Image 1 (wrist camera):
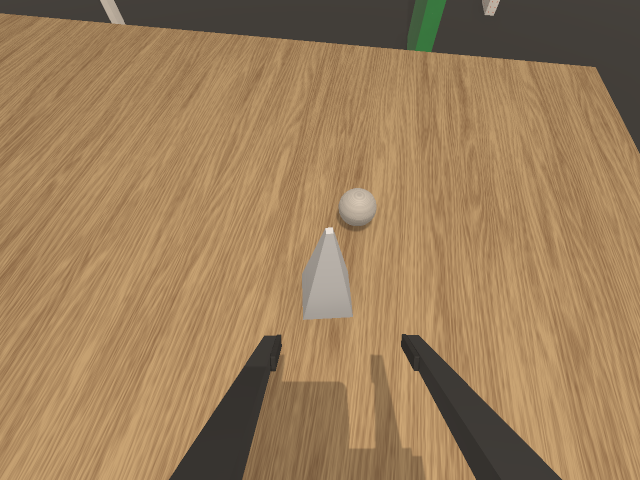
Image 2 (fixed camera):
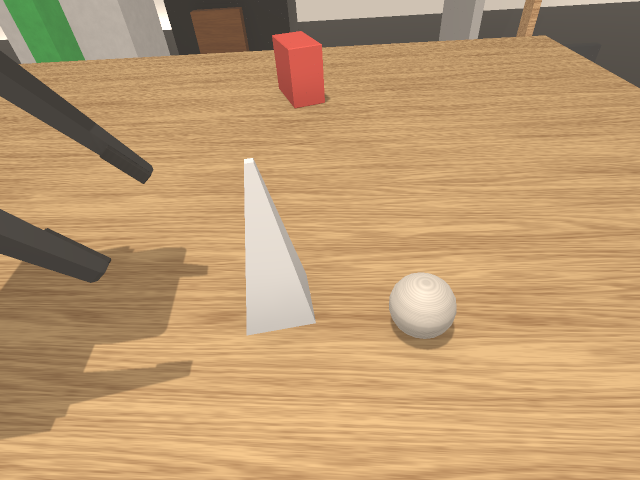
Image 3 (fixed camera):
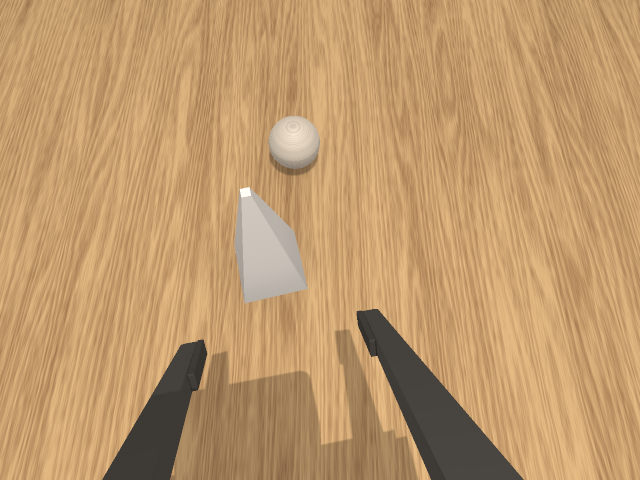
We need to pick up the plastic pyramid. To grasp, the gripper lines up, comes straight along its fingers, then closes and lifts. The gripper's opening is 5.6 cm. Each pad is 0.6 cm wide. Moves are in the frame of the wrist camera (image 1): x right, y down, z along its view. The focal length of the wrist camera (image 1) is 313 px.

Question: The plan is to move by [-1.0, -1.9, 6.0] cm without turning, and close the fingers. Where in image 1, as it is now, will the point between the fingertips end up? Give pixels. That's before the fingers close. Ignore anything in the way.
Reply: [319, 283]

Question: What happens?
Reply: It's held firmly, and lifts cleanly.
